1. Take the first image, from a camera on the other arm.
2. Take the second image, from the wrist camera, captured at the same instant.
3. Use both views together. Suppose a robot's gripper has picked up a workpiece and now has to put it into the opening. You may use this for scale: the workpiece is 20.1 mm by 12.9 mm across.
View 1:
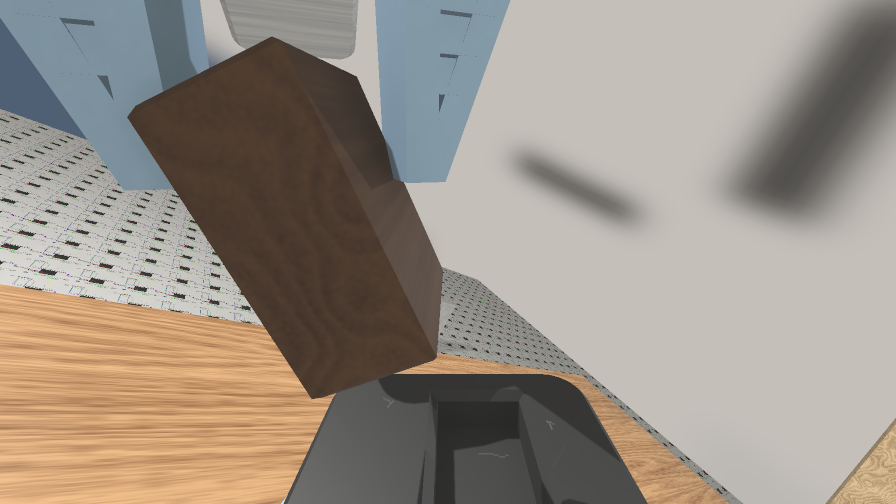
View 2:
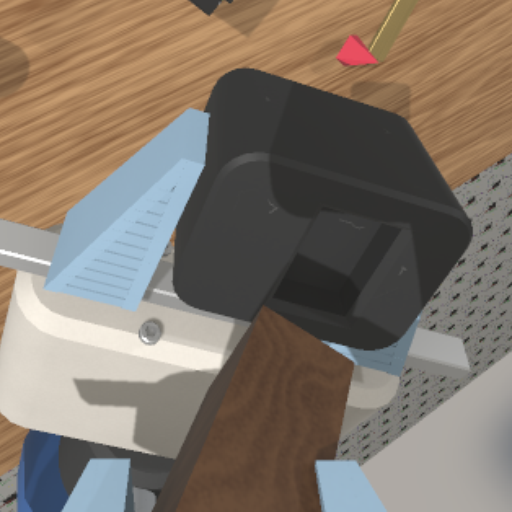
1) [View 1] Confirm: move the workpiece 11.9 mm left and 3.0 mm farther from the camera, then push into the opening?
No. That move goes the wrong way. Swing the workpiece's tail end 22° right and 4° farther from the camera, pivoting on its leading end. Turn it 2° counterclockwise, as seen from its tail end. Move the workpiece 11.9 mm right and 3.0 mm farther from the camera. Then push it straight in.

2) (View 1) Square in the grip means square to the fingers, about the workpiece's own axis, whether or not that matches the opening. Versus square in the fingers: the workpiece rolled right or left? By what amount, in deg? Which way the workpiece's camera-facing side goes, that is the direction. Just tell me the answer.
Left, 22°
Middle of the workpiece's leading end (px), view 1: [392, 325]
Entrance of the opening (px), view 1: [484, 443]
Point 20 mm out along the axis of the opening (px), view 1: [488, 313]
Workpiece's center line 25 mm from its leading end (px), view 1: [286, 121]
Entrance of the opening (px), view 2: [336, 270]
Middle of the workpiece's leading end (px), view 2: [276, 373]
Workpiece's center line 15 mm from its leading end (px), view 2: [241, 476]
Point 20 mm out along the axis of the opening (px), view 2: [366, 378]
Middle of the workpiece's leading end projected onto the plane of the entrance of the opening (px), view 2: [263, 266]
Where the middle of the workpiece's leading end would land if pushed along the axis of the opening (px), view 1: [398, 461]

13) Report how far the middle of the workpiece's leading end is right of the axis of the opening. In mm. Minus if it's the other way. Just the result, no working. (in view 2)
-11.7

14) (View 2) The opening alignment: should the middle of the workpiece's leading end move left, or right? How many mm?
Right, 11.7 mm
